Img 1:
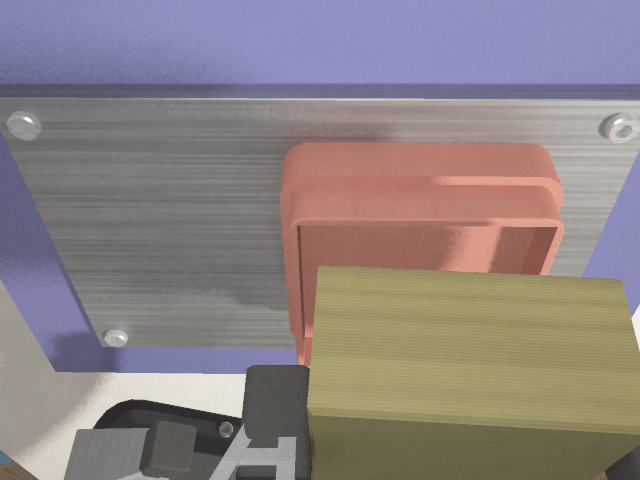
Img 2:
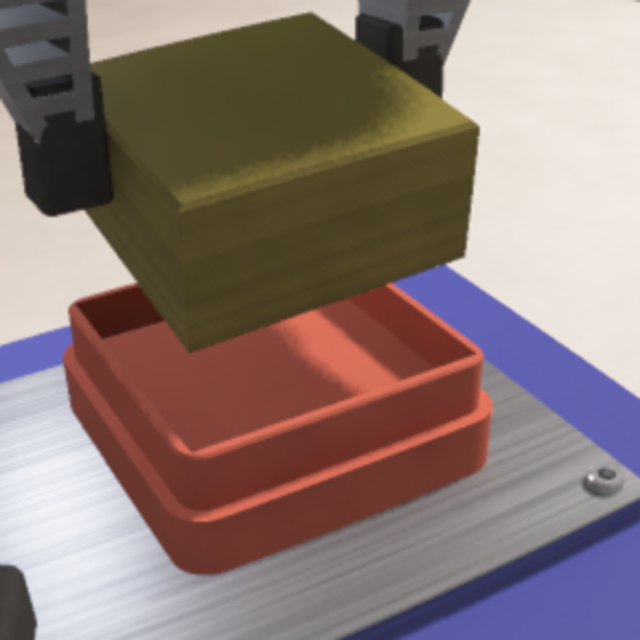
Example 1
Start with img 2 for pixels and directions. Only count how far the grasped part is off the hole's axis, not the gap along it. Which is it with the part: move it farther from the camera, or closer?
Move it closer to the camera, 8 mm.
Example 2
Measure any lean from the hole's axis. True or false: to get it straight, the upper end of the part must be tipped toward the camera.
False
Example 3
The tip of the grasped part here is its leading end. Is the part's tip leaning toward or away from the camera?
It's leaning away from the camera.
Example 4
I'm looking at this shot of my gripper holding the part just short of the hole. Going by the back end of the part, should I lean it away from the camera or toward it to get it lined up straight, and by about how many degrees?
Away from the camera, 9°
